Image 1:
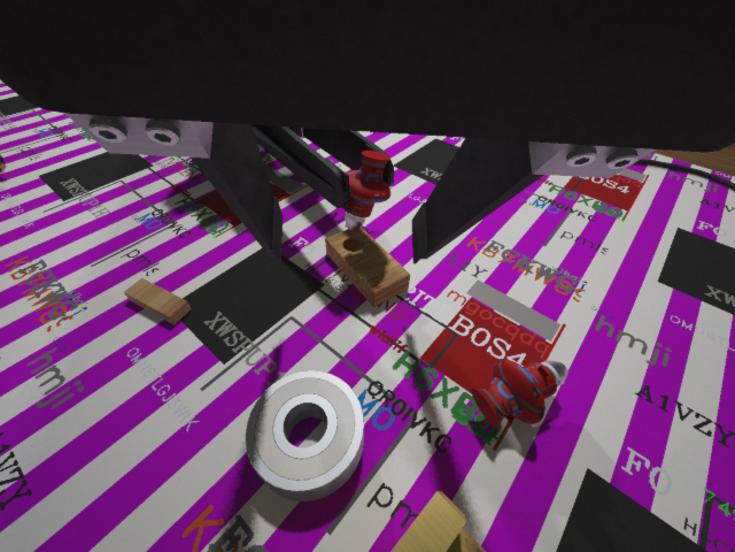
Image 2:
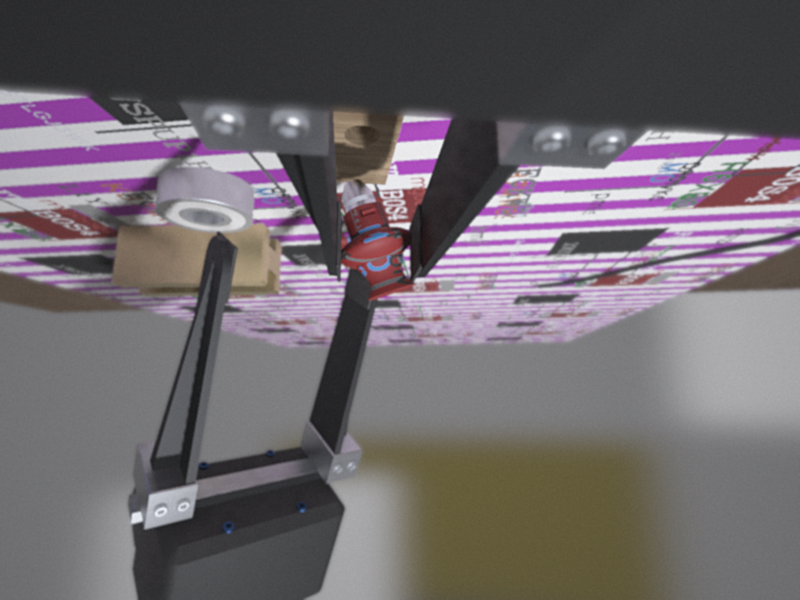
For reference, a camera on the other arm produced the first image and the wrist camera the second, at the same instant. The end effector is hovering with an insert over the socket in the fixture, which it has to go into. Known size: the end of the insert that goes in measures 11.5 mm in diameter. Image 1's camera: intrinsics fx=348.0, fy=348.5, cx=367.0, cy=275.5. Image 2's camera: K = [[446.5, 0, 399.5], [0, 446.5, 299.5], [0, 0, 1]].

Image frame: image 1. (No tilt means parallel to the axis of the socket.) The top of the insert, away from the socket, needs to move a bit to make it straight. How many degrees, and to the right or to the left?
18° to the left
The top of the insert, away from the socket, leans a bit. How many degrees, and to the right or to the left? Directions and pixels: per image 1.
18° to the right
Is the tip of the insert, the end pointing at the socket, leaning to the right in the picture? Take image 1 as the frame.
No
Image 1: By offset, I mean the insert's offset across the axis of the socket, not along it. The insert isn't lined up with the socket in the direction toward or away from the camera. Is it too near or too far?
Too near
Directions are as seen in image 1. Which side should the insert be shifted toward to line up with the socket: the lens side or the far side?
the far side
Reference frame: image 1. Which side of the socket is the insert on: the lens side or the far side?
the lens side
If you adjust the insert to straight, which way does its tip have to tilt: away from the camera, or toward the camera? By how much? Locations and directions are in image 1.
Away from the camera, 9 degrees
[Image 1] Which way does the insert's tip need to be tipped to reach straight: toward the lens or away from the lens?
Away from the lens, by 9°.
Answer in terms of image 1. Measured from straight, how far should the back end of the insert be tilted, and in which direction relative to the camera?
9°, toward the camera
